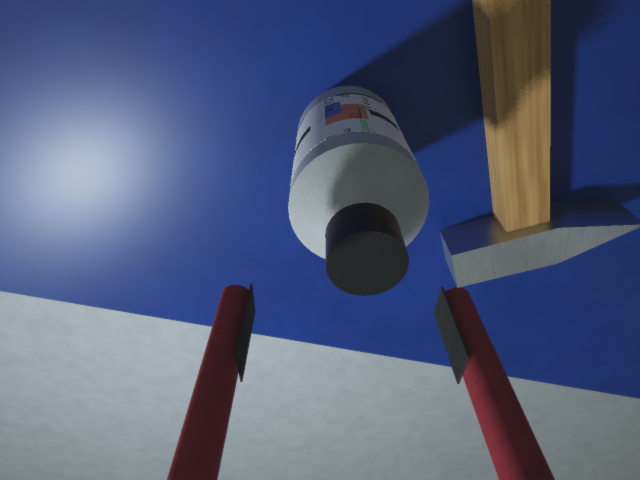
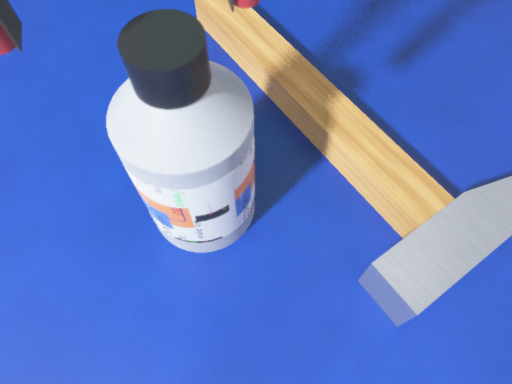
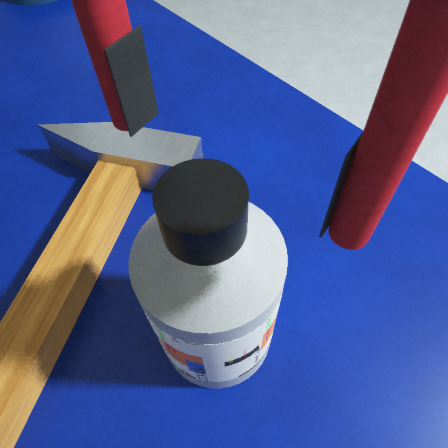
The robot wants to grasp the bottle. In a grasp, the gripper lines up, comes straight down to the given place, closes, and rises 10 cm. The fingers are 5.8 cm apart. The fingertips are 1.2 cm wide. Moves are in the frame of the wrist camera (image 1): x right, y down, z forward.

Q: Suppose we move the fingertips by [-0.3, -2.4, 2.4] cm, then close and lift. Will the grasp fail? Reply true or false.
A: false

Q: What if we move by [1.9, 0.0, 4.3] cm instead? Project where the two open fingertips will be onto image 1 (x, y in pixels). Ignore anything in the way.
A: [316, 282] and [452, 284]

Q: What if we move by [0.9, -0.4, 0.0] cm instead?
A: [281, 286] and [464, 289]
